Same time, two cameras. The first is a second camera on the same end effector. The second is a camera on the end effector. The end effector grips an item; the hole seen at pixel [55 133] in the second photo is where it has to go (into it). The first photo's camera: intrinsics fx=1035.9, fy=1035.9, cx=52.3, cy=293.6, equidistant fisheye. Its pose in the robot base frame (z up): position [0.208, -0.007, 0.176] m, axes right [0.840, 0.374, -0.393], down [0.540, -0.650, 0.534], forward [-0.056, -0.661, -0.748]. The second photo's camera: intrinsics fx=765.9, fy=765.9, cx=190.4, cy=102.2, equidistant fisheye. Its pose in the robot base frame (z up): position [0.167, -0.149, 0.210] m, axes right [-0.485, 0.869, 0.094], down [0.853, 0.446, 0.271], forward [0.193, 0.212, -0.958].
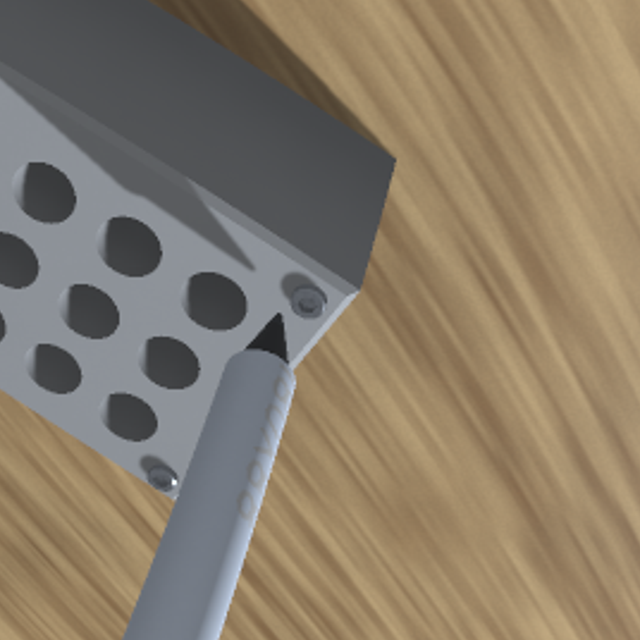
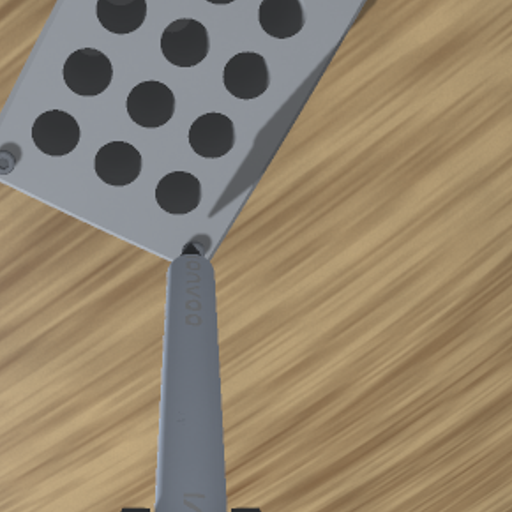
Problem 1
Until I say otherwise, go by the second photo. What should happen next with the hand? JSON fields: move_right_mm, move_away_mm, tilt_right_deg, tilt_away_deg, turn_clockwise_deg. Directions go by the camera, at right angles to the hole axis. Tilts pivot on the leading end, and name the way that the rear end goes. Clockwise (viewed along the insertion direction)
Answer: {"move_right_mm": -29.8, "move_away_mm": -26.8, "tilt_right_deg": 5, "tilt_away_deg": -2, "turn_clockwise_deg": 0}
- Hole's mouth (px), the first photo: [128, 417]
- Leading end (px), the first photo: [279, 315]
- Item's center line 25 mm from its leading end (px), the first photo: [241, 435]
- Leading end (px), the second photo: [190, 244]
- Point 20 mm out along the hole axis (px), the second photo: [48, 164]
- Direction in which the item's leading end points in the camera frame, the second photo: [0.00, -0.30, 0.95]
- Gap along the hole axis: 4 mm
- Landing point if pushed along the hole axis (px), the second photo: [189, 237]
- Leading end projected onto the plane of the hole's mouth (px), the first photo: [285, 300]

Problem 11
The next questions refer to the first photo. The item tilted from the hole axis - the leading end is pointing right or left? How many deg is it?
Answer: 4° left

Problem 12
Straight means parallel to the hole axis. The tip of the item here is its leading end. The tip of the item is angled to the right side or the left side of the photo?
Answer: It is angled to the left side.
